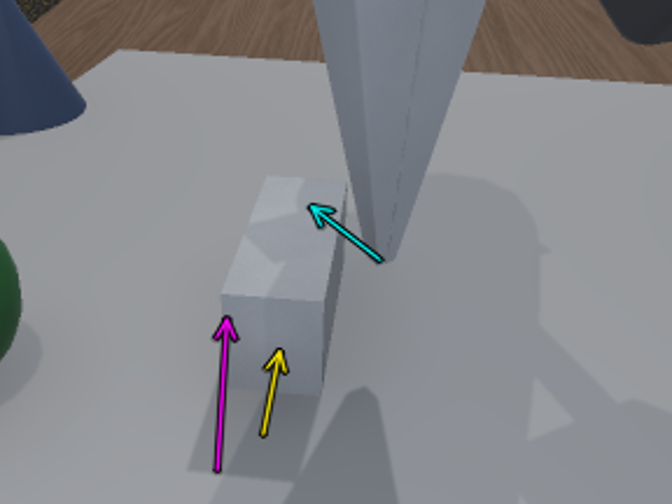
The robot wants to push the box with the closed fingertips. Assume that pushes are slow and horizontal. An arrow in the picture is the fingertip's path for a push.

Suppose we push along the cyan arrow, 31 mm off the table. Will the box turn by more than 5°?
Yes
